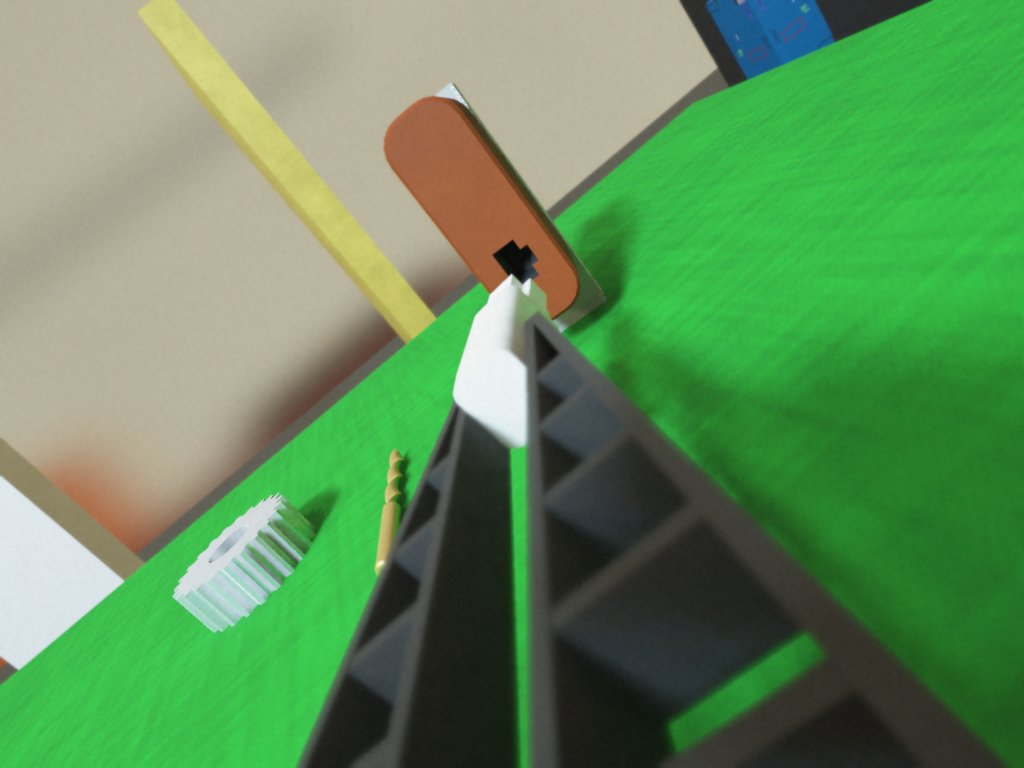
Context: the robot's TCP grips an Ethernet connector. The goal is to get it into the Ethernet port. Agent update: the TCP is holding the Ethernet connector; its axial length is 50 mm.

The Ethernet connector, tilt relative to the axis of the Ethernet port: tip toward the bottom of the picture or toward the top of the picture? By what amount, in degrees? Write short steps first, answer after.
Tip at (520, 303)
30 mm back along its center line: (513, 353)
If it were straight, that would be at (522, 349)
The difference has a component of 4.3 px toward the bottom of the picture
At about 5.4 px/mm, that's 4.3 / 5.4 = 0.8 mm
Its rear end leans asin(0.8 / 30) = 2° that way, so its tip points toward the top of the picture
Answer: 2° up
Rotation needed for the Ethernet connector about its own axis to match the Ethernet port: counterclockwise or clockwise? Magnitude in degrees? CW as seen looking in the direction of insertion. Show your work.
Across its tip, its midline runs from (501, 284) to (538, 322)
Matched to the Ethernet port, that would run from (503, 282) to (535, 324)
So it's rolled about 8° counterclockwise
Answer: 8° clockwise
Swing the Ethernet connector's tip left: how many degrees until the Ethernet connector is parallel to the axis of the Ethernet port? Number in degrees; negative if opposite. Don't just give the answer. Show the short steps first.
Tip at (520, 303)
30 mm back along its center line: (513, 353)
If it were straight, that would be at (522, 349)
The difference has a component of 8.4 px left
At about 5.72 px/mm, that's 8.4 / 5.72 = 1.5 mm
Its rear end leans asin(1.5 / 30) = 3° that way, so its tip points right
Answer: 3
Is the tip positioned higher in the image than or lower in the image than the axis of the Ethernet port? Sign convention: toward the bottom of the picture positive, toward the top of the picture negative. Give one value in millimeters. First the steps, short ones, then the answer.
Tip at (520, 303), Ethernet port at (515, 264)
Gap along the axis ≈ 38.5 mm
Pushed straight in, it lands at (518, 265)
Its miss has a component of 0.1 px toward the bottom of the picture
Scale that way ≈ 3.71 px/mm
Offset = 0.1 / 3.71 = 0.0 mm
Answer: 0.0
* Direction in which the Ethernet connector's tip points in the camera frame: [0.05, -0.40, 0.92]
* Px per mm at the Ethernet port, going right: 3.7
